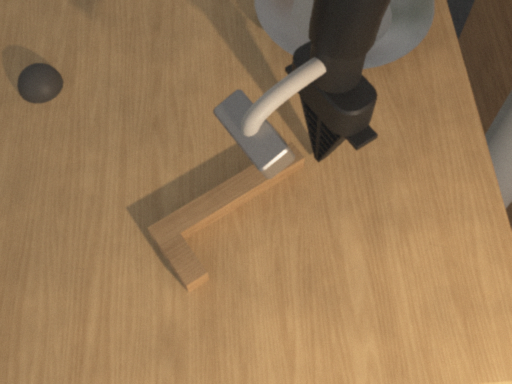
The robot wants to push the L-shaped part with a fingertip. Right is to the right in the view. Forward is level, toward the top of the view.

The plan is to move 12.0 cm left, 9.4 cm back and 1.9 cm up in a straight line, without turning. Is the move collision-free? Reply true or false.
false
